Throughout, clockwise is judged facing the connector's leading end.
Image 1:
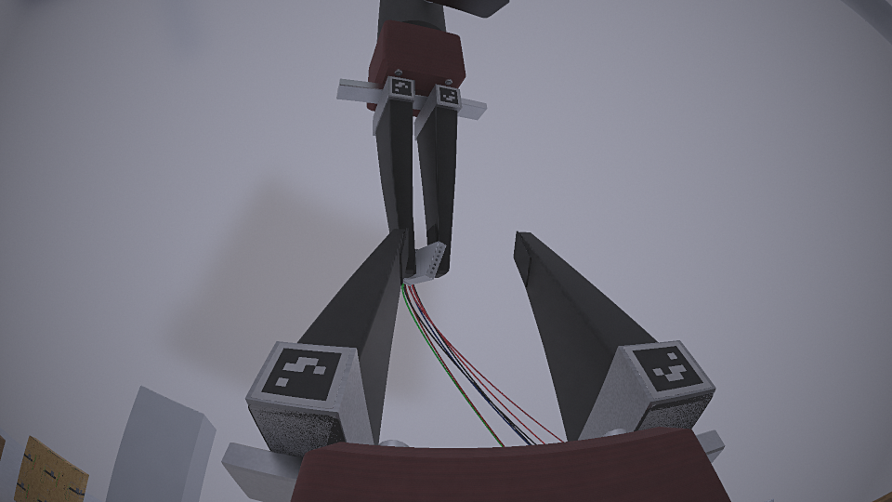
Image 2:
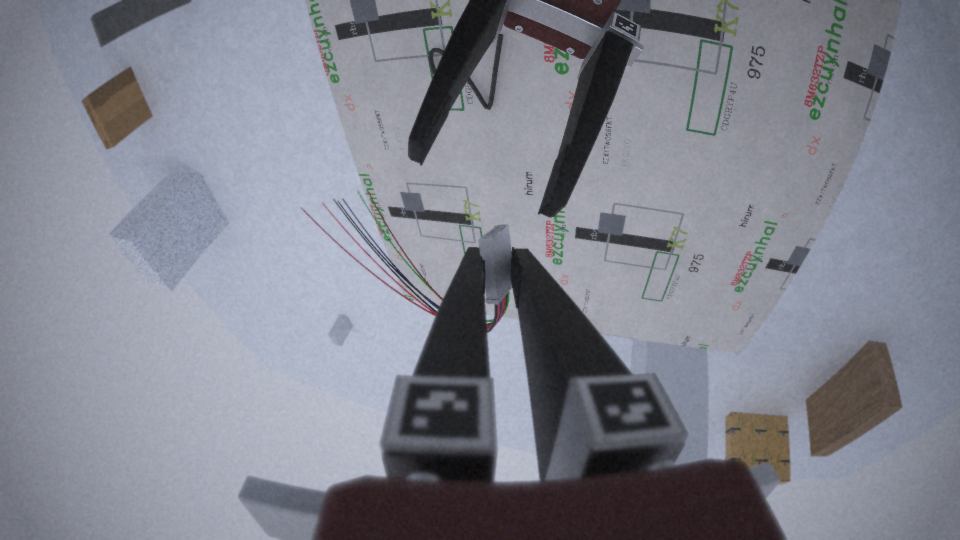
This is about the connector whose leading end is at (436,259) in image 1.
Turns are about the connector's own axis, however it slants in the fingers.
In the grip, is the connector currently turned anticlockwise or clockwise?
clockwise
